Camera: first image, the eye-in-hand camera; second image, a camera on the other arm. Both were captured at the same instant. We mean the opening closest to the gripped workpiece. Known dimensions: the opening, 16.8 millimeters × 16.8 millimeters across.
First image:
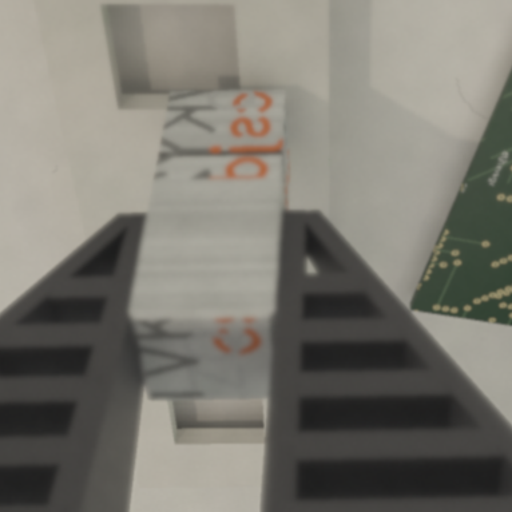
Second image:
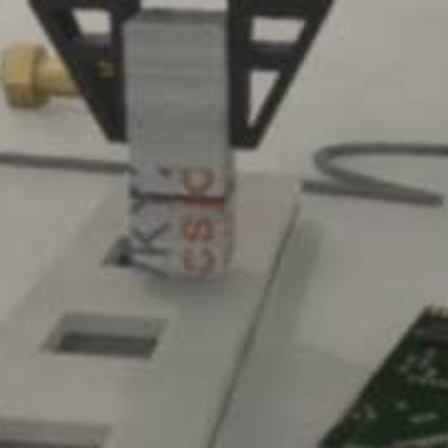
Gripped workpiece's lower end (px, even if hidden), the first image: (232, 132)
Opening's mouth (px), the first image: (173, 58)
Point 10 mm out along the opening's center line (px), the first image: (164, 106)
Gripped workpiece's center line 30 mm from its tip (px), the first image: (214, 299)
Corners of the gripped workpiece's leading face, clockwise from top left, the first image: (175, 92), (281, 90), (286, 169), (186, 171)
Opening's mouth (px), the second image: (156, 253)
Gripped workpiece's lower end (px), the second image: (184, 263)
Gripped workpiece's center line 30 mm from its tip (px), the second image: (182, 75)
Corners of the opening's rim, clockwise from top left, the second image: (119, 236), (210, 241), (194, 271), (98, 265)
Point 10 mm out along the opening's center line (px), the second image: (154, 196)
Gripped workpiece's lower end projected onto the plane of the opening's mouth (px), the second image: (185, 275)
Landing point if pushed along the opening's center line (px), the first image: (233, 122)

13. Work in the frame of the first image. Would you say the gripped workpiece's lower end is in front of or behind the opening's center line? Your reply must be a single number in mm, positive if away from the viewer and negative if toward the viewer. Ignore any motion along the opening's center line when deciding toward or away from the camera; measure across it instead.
9.1

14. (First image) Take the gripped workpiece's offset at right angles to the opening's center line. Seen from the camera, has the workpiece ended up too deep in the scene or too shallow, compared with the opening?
Too deep

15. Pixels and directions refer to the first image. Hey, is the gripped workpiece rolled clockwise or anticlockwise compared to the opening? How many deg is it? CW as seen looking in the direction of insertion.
Anticlockwise, 1°
